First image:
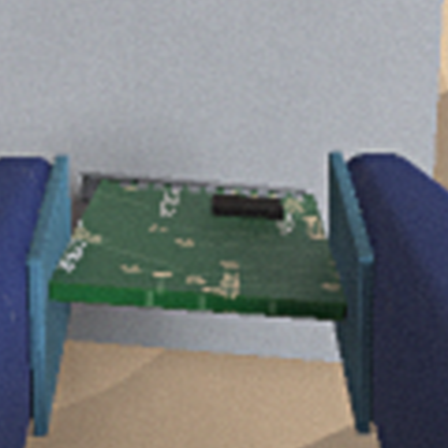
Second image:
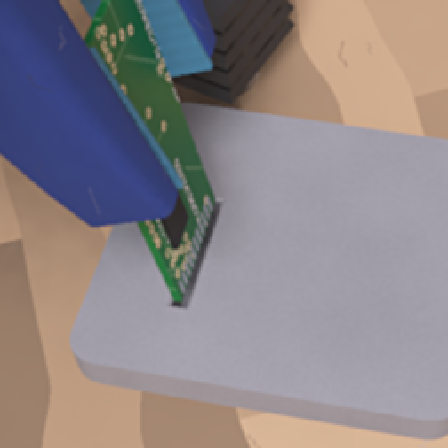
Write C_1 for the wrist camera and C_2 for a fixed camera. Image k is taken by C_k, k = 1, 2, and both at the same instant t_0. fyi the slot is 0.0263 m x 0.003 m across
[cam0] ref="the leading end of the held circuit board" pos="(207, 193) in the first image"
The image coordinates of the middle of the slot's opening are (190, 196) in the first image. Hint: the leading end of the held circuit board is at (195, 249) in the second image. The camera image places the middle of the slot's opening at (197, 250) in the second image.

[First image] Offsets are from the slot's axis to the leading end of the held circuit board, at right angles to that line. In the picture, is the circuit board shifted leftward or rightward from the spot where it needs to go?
It's shifted rightward.

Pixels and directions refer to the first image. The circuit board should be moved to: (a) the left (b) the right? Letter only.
a

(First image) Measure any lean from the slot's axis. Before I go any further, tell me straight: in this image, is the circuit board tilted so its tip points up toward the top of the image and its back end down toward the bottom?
Yes

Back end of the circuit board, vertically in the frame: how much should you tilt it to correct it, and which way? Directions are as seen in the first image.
9°, up

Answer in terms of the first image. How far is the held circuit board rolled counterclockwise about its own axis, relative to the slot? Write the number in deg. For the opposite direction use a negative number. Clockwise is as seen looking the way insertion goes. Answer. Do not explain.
0

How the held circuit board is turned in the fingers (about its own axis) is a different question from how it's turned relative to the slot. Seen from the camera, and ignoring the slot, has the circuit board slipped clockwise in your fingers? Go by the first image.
Yes

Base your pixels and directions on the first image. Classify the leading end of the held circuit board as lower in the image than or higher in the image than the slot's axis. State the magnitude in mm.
Higher, 0.4 mm
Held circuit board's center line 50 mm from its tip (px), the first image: (197, 292)
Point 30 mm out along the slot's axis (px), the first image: (186, 201)
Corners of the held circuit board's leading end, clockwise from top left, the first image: (101, 179), (313, 194), (312, 207), (101, 192)
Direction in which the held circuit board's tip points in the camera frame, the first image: [0.04, -0.04, 1.00]
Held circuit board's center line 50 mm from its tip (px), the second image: (105, 35)
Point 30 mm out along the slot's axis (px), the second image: (175, 139)
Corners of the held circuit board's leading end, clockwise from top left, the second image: (208, 200), (216, 200), (182, 302), (174, 301)
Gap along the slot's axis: 2.9 mm
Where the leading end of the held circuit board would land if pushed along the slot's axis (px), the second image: (197, 259)
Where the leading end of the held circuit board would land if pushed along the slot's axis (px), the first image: (207, 193)

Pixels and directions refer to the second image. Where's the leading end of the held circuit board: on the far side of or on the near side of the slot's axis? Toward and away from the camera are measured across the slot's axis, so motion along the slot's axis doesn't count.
Near side

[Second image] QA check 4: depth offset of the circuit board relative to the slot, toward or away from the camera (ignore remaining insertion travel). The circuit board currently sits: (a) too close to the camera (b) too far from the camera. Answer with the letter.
a

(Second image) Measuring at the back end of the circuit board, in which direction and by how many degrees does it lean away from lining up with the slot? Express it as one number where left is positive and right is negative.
+8°
